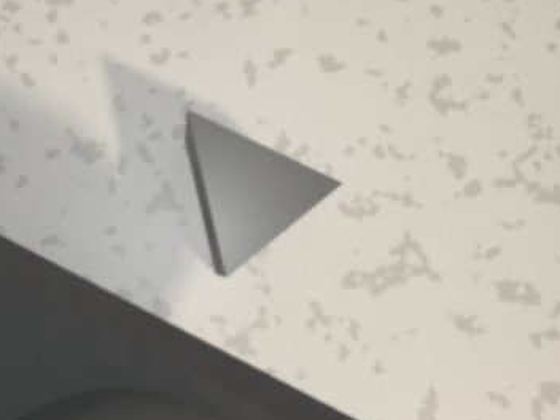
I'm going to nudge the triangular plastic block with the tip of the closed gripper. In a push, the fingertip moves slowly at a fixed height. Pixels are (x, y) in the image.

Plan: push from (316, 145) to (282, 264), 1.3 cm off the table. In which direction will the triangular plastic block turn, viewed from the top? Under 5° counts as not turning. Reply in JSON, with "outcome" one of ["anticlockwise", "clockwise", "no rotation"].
{"outcome": "clockwise"}

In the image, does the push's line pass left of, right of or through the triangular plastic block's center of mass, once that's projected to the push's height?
Right of it

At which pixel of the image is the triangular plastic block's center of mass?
(243, 197)

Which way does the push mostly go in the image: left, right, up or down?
down
